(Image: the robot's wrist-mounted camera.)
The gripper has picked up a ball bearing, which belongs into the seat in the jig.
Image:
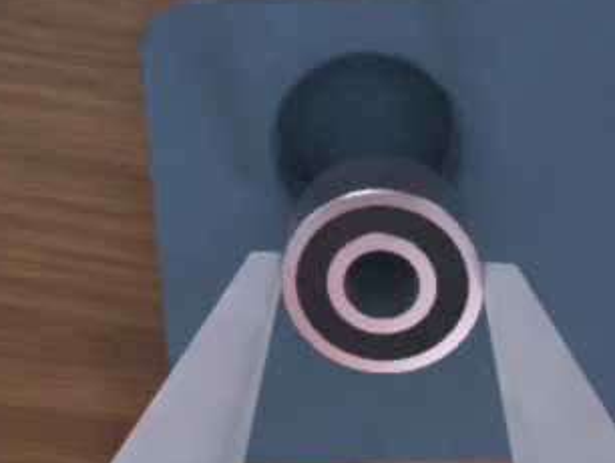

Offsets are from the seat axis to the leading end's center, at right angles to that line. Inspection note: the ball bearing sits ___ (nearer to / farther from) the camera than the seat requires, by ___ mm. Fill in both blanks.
Farther from, 18.5 mm

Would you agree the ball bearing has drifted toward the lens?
No

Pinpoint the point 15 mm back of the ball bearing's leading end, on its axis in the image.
(381, 282)

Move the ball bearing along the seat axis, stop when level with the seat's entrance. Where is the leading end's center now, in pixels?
(380, 236)

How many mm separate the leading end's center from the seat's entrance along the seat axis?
2.2 mm

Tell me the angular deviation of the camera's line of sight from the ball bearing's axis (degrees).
28°

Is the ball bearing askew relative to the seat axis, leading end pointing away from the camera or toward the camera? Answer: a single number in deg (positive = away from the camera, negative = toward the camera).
-4

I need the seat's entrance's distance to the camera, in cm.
16.3 cm

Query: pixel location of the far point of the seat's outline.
(379, 236)
